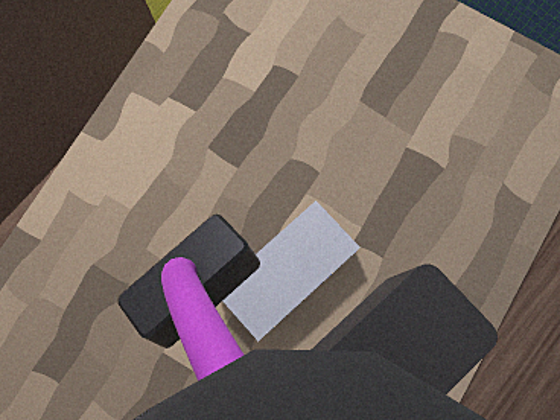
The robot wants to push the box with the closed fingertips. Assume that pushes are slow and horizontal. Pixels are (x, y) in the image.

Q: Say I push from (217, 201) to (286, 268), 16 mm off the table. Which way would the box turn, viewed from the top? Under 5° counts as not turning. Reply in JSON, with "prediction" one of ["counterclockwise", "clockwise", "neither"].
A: {"prediction": "neither"}
